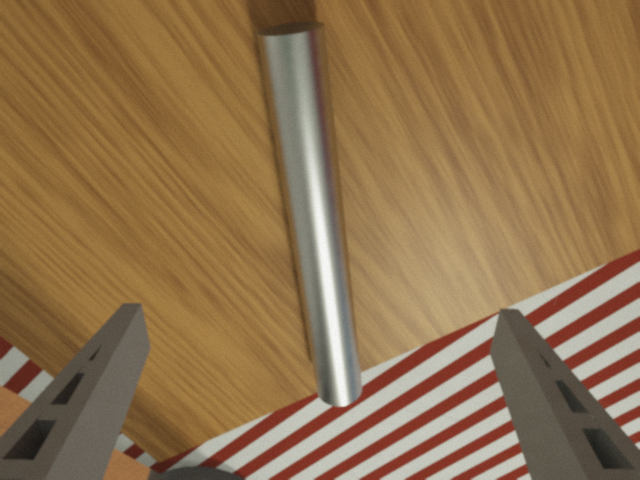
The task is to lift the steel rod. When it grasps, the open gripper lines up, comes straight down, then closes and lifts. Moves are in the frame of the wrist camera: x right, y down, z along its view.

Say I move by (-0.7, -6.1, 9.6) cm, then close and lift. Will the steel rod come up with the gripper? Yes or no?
No

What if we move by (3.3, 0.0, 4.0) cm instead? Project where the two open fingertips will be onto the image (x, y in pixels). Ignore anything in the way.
(294, 305) and (557, 308)

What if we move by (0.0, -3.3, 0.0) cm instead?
(146, 185) and (494, 190)
